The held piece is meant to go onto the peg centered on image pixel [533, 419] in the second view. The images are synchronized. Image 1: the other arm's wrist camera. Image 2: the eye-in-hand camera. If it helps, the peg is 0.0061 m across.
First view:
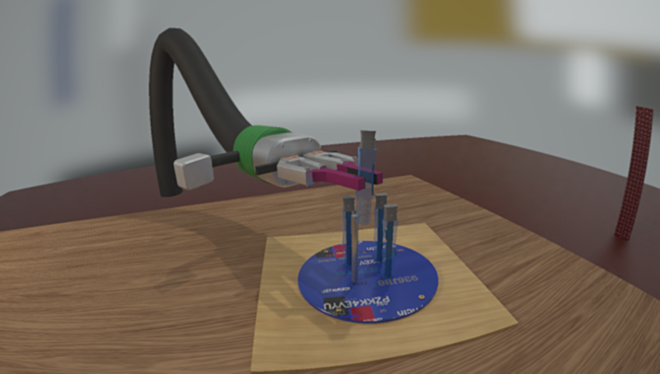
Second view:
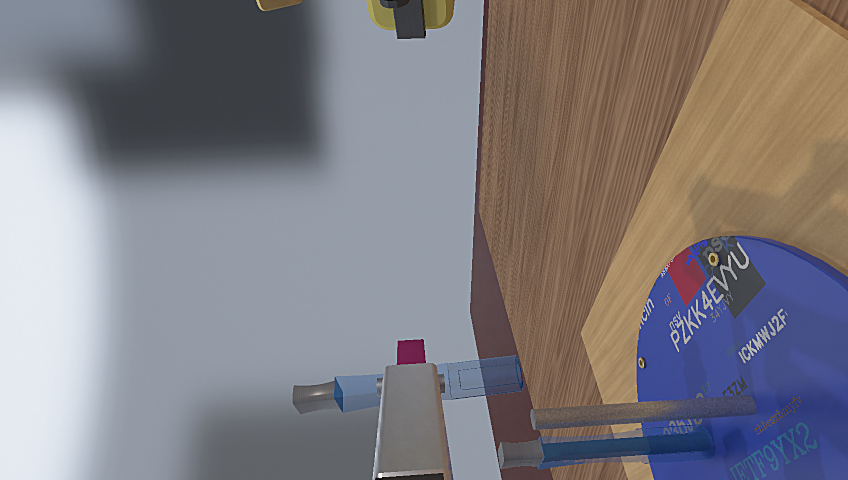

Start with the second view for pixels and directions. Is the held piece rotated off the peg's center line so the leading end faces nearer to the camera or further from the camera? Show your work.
If it were straight, the held piece would be seen about 78° from end-on
It's seen about 81° from end-on
Its back end leans 81 - 78 = 3° further from the camera, so its leading end points nearer to the camera
So: nearer
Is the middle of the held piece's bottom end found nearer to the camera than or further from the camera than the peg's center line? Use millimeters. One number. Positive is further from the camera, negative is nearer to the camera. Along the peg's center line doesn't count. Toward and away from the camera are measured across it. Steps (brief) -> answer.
The second view: leading end at (518, 372), peg at (533, 419)
The first view: leading end at (362, 222), peg at (354, 215)
Let g be the gap along the axis, d the offset away from the second view's camera, and s the offset downward in the second view
s ≈ -14.7 mm
In the second view it looks 2.6 mm out along the axis: 0.98 g + 0.22 d + 0.01 s = 2.6
In the first view it looks 6.7 mm across the axis (right is positive): 0.98 d + 0.2 s = 6.7
Solving: g = 0.6 mm, d = 9.8 mm
So: 9.8
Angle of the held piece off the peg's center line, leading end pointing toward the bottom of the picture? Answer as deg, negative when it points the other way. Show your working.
Leading end at (518, 372)
50 mm back along its center line: (374, 390)
If it were straight, that would be at (373, 382)
The difference has a component of 8.2 px toward the bottom of the picture
At about 3.08 px/mm, that's 8.2 / 3.08 = 2.7 mm
Its back end leans asin(2.7 / 50) = 3° that way, so its leading end points toward the top of the picture
So: -3
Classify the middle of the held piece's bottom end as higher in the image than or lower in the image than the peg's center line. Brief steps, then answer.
Leading end at (518, 372), peg at (533, 419)
Gap along the axis ≈ 0.6 mm
Pushed straight on, it lands at (520, 372)
Its miss has a component of 47.5 px toward the top of the picture
Scale that way ≈ 3.24 px/mm
Offset = 47.5 / 3.24 = 14.7 mm
So: higher
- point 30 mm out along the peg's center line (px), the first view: (354, 183)
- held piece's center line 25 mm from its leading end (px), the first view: (364, 193)
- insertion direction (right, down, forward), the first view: [0.04, 0.95, 0.30]
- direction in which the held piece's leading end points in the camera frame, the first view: [-0.03, 0.96, 0.27]
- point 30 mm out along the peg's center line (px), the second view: (437, 426)
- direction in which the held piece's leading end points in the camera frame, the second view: [0.99, -0.12, 0.01]
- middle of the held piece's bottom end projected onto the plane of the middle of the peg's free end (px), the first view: (362, 223)
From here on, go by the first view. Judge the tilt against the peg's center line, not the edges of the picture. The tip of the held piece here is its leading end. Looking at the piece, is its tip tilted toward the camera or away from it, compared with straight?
toward
